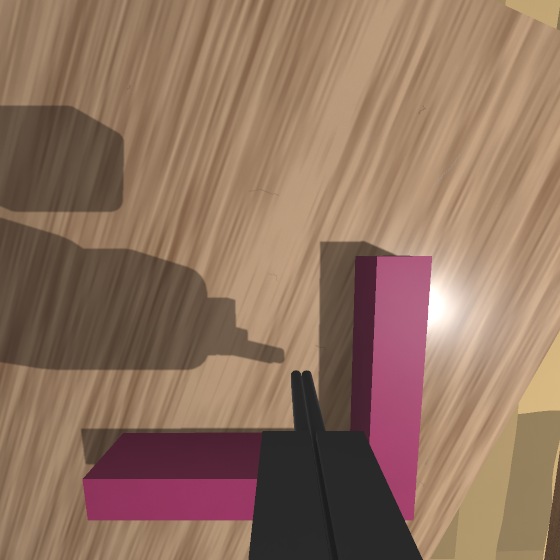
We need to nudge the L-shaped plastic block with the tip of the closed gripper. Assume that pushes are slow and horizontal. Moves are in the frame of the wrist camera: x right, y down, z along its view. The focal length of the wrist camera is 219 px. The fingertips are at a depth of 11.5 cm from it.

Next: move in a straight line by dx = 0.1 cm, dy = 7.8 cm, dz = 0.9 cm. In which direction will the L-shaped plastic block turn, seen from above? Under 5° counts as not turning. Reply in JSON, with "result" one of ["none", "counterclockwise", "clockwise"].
{"result": "none"}

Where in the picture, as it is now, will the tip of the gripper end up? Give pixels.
(301, 507)

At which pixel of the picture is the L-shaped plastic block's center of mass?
(302, 429)

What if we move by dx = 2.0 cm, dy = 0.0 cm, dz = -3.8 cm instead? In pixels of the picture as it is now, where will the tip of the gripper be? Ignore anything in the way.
(368, 426)

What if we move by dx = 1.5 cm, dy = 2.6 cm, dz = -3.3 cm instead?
(348, 486)

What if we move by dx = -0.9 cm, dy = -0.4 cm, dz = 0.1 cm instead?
(284, 369)

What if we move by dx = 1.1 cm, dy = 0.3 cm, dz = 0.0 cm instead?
(322, 383)
